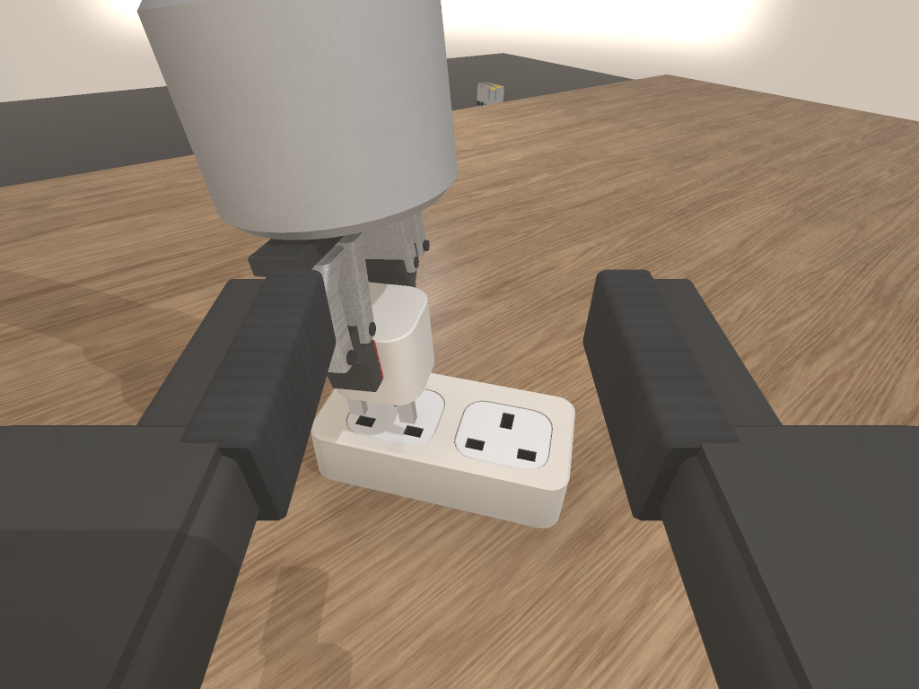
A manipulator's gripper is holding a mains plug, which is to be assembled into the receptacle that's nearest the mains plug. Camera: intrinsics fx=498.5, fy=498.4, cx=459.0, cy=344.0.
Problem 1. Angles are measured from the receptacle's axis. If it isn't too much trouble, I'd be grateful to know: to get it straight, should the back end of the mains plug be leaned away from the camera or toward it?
Away

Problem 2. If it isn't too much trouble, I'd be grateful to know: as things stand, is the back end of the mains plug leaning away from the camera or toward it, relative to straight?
Toward

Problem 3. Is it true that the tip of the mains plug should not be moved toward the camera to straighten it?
No

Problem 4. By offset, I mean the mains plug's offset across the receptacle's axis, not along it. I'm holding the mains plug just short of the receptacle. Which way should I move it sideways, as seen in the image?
Right.

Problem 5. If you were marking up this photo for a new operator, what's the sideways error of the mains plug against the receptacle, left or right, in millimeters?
Left, 1.9 mm

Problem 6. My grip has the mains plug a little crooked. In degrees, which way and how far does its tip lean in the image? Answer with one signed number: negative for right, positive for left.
-5°

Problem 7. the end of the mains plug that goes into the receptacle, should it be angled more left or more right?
left

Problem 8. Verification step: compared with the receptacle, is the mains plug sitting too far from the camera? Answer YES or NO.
NO

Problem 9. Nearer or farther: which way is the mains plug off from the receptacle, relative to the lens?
Nearer

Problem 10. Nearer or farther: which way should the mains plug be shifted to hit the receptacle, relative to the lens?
Farther
